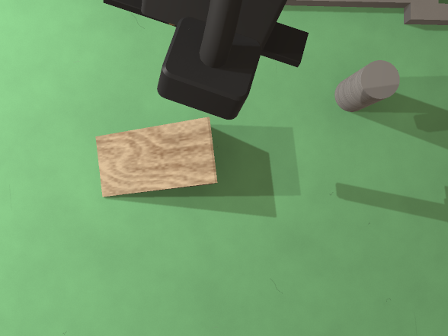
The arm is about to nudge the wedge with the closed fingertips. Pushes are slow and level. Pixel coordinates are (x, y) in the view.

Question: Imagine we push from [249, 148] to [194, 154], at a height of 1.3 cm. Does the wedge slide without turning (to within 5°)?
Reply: Yes.
